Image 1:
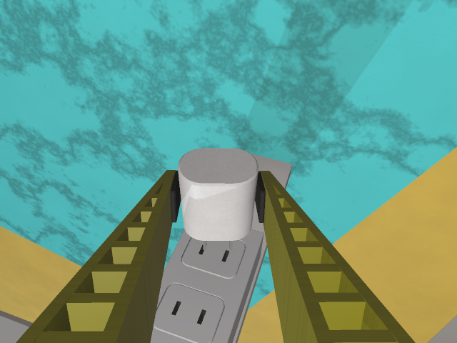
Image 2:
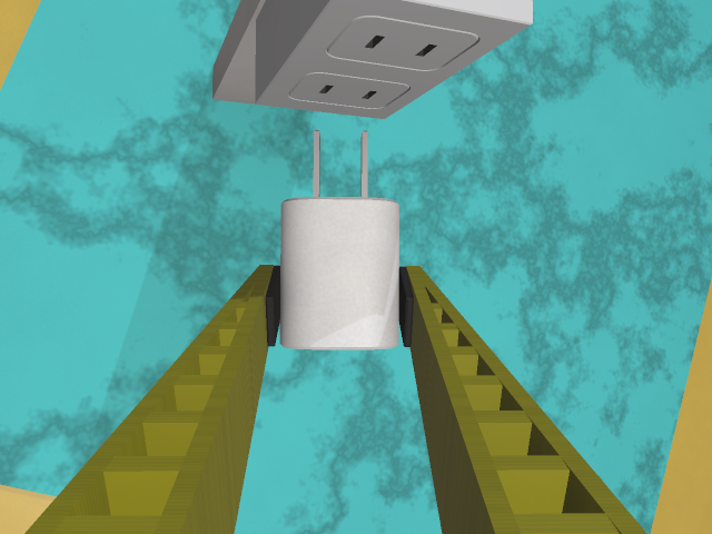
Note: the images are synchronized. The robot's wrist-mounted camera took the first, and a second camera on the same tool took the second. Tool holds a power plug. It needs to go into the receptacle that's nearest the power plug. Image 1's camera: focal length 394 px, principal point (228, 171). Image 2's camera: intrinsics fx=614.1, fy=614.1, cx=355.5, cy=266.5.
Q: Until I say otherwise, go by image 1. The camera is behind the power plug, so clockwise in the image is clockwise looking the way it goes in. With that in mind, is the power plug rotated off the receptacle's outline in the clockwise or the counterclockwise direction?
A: It's rotated off in the counterclockwise direction.

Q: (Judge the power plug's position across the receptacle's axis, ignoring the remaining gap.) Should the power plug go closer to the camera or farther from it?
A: Farther

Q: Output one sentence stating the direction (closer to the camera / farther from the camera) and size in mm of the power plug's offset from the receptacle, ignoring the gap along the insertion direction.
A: The power plug is 3.2 mm closer to the camera.

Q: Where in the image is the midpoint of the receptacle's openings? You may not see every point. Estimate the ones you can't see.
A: (214, 252)

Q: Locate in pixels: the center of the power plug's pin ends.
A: (217, 245)

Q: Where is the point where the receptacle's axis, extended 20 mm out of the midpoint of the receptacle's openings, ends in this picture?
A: (213, 230)

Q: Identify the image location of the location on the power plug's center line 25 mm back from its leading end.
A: (217, 214)

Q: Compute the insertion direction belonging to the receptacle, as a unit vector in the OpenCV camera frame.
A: [-0.02, 0.68, 0.73]

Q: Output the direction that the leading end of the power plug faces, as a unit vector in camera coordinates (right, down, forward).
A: [-0.02, 0.68, 0.73]

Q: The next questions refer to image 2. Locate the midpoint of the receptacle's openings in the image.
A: (347, 92)

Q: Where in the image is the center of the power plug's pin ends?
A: (340, 132)

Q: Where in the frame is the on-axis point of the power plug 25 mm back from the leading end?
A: (340, 225)

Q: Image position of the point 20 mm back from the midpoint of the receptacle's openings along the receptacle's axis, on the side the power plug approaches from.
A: (347, 164)

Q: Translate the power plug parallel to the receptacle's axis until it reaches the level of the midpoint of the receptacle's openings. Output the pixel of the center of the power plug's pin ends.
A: (340, 88)

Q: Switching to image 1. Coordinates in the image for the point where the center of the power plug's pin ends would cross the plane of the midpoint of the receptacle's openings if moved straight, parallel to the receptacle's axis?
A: (217, 257)

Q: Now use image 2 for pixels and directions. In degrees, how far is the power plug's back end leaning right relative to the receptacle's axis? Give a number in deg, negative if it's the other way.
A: 0
